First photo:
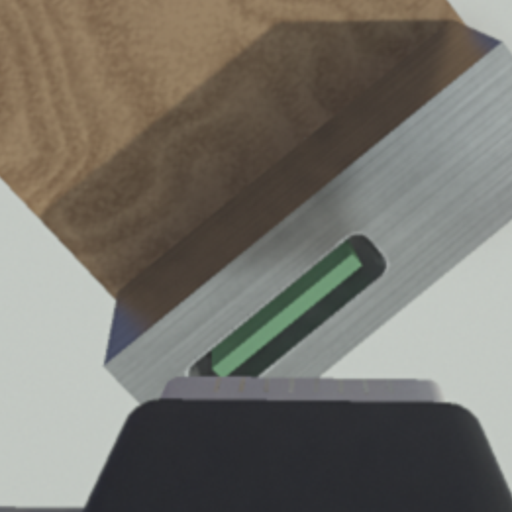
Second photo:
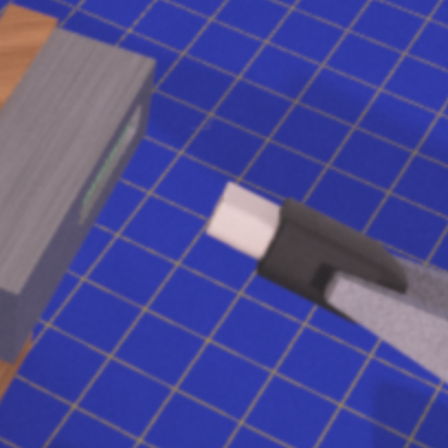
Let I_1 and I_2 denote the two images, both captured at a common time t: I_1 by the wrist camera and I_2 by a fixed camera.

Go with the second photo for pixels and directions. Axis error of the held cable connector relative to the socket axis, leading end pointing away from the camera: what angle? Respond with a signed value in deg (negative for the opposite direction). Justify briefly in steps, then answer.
If it were straight, the held cable connector would be seen about 82° from end-on
It's seen about 91° from end-on
Its back end leans 91 - 82 = 9° away from the camera, so its leading end points towards the camera
So: -9
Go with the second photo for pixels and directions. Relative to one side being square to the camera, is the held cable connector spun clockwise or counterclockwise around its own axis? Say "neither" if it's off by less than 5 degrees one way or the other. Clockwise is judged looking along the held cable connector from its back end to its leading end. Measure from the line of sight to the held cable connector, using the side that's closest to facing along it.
counterclockwise
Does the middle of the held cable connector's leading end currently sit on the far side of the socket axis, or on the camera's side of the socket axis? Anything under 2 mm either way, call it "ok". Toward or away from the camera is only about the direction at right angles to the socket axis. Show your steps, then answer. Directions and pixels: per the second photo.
The second photo: leading end at (217, 206), socket at (111, 163)
The first photo: leading end at (303, 409), socket at (287, 319)
Let g be the gap along the axis, d the offset away from the second photo's camera, and s the offset downward in the second photo
s ≈ 0.9 mm
In the second photo it looks 21.9 mm out along the axis: 0.98 g + 0.2 d = 21.9
In the first photo it looks -0.5 mm across the axis (right is positive): -0.93 d + 0.37 s = -0.5
Solving: g = 22.2 mm, d = 0.9 mm
So: ok
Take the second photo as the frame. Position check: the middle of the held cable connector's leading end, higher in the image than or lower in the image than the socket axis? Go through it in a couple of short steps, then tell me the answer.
Leading end at (217, 206), socket at (111, 163)
Gap along the axis ≈ 22.2 mm
Pushed straight in, it lands at (110, 168)
Its miss has a component of 4.7 px down in the image
Scale that way ≈ 5.11 px/mm
Offset = 4.7 / 5.11 = 0.9 mm
So: lower
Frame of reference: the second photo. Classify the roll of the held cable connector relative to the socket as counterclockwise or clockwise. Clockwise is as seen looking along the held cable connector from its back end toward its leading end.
clockwise
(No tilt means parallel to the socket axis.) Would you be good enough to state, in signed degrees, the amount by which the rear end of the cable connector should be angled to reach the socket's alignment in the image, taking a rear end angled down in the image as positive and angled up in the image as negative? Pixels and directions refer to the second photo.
-7°
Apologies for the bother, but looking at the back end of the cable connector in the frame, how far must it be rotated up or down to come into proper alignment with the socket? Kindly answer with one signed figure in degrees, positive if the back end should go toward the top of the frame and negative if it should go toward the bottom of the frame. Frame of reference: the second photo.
+7°
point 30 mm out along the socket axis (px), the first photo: (321, 464)
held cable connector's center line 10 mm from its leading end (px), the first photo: (302, 455)
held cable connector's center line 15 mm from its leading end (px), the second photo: (288, 241)
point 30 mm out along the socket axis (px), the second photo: (257, 215)
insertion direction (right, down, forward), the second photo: [-0.90, -0.33, 0.30]
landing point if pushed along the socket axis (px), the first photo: (281, 312)
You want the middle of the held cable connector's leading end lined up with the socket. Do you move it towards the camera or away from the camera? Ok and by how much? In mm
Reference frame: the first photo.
1.2 mm away
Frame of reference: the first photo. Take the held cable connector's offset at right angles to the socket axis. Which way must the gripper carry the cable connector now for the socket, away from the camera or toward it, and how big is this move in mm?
Away from the camera, 1.2 mm.
